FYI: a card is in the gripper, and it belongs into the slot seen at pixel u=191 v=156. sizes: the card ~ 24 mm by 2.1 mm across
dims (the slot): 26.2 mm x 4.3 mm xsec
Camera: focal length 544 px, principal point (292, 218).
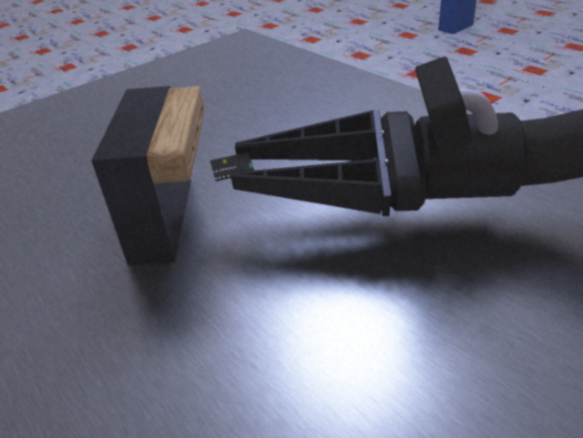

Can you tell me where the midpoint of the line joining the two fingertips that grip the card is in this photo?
(234, 165)
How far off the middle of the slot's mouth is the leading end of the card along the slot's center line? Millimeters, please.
10.3 mm
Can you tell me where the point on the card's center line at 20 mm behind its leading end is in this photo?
(237, 165)
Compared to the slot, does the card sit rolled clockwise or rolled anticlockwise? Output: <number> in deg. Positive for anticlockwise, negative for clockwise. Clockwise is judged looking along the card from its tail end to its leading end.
10
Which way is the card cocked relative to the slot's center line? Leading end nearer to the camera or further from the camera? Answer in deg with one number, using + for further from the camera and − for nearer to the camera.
-11
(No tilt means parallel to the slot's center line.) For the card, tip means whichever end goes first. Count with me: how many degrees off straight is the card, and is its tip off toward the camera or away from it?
11 degrees, toward the camera.
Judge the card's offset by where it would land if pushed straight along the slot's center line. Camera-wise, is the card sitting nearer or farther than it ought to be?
farther
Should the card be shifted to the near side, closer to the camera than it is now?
Yes
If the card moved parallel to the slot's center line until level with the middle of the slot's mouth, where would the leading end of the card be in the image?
(199, 171)
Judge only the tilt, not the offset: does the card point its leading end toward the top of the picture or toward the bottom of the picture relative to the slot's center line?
down
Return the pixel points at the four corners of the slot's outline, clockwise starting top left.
(193, 145), (194, 149), (190, 168), (189, 163)
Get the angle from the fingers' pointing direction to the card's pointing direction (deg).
17
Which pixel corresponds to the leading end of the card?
(212, 170)
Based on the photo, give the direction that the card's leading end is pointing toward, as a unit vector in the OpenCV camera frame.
[-0.96, 0.23, -0.16]
